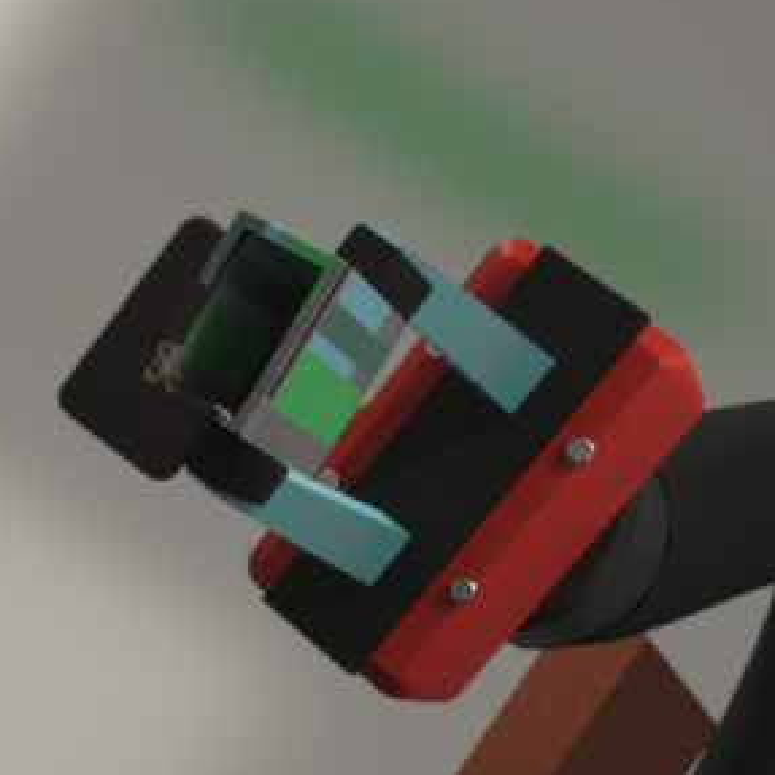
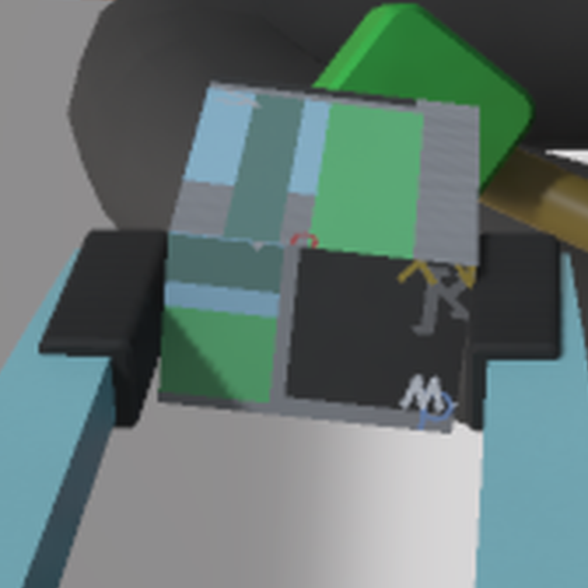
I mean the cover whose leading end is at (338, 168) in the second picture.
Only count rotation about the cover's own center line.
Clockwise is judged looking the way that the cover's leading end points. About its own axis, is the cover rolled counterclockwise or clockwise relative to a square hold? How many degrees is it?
Clockwise, 7.7°
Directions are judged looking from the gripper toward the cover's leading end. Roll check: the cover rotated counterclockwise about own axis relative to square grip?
No
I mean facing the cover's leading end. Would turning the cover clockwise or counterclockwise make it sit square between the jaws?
Clockwise
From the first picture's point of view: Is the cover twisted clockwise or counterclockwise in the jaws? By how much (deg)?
Counterclockwise, 7.7°
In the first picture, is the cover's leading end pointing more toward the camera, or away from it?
Toward
